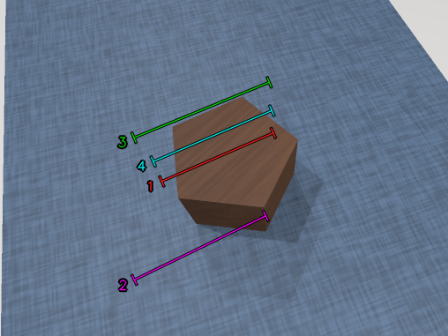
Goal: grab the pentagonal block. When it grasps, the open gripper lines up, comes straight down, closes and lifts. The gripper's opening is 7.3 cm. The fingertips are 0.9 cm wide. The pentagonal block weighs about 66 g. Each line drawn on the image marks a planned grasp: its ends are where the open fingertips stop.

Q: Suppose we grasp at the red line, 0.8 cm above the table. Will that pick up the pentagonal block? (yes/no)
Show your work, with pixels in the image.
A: Open fingertips: [161, 181] and [273, 132]
Way in: clear.
The fingers overlap it by 3.1 cm from their tips.
Width at the pads: 4.8 cm
Once gripped, the pads press on it about 20° from head-on.
Weight: about 66 g
Center of mass: [235, 168], 1.8 cm horizontally from the middle of where it's gripped
The pads can hold that.
Answer: yes
